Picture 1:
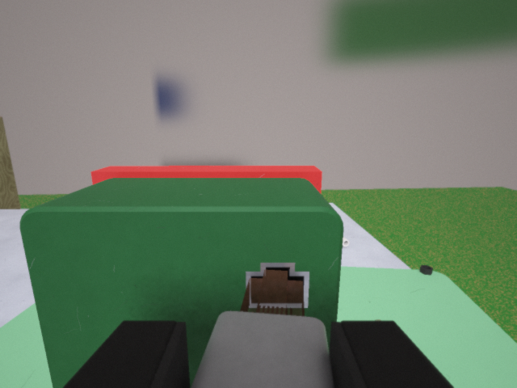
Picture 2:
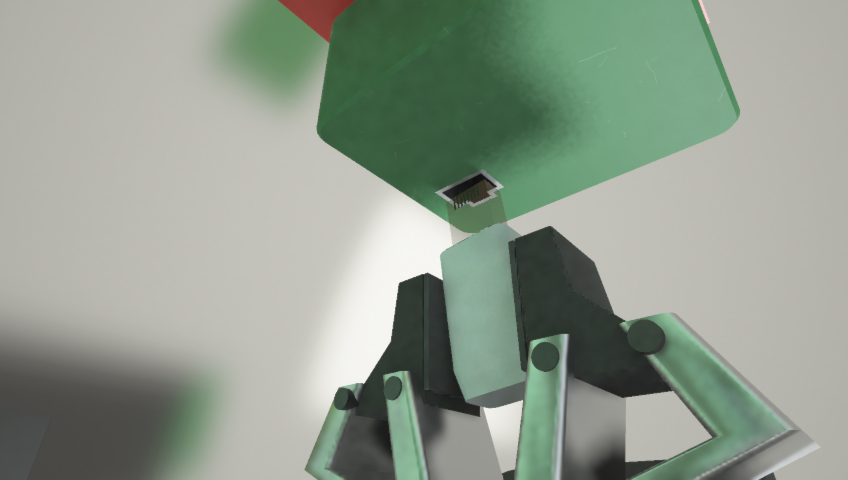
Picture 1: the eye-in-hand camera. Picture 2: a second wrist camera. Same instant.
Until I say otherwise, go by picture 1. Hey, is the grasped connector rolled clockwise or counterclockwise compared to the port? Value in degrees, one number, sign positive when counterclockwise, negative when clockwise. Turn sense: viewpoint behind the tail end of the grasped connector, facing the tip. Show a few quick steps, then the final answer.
Across its tip, its midline runs from (249, 290) to (302, 294)
Matched to the port, that would run from (249, 290) to (302, 294)
So it's rolled about 0°
So: 0
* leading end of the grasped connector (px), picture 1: (275, 292)
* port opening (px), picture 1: (277, 290)
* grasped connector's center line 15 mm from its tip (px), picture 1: (270, 342)
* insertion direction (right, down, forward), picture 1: [0.00, -0.24, 0.97]
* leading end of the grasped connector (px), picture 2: (472, 196)
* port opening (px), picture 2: (469, 189)
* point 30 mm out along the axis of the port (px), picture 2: (475, 302)
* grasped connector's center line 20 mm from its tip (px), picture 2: (485, 265)
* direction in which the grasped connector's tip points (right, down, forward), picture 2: [-0.08, -0.82, 0.57]
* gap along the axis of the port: 1.9 mm
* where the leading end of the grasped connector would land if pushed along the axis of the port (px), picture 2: (472, 189)
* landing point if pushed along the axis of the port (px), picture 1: (275, 287)
